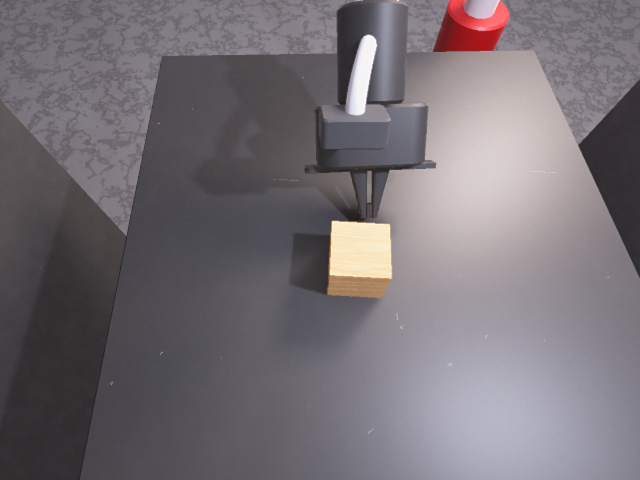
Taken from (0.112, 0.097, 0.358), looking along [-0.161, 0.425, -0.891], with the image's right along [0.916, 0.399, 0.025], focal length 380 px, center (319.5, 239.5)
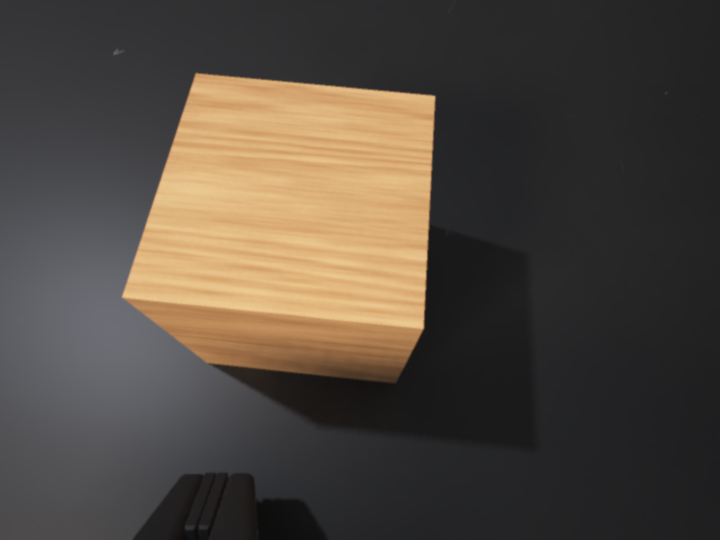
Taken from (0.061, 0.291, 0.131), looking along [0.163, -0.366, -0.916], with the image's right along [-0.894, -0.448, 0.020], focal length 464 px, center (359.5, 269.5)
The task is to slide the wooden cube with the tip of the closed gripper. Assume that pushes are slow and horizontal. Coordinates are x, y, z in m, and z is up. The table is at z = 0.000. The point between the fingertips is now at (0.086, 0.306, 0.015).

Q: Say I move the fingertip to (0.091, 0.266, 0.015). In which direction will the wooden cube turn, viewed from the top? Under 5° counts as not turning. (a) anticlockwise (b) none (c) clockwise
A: b

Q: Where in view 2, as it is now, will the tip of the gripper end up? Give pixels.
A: (287, 322)

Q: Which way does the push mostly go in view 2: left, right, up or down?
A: up

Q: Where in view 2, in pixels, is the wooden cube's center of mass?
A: (307, 245)
